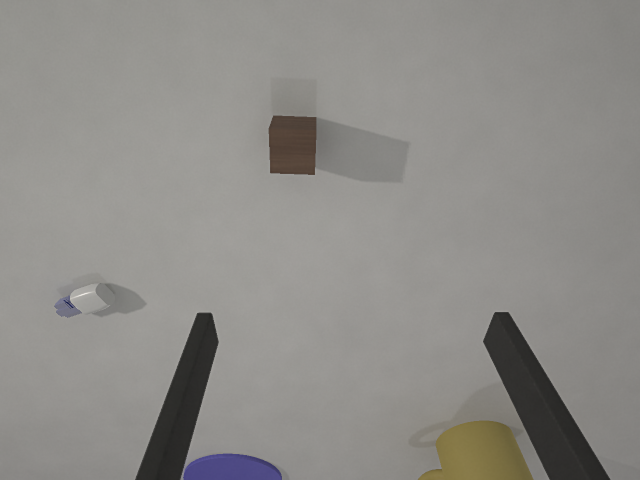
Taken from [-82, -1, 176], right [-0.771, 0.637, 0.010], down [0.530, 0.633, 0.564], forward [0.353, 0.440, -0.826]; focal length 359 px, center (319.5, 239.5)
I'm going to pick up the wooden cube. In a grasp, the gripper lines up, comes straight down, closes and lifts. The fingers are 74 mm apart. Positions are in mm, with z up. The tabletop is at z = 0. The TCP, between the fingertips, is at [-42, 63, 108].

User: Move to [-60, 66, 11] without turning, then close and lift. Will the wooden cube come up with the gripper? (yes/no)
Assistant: no

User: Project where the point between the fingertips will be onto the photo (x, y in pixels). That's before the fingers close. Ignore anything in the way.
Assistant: [369, 158]
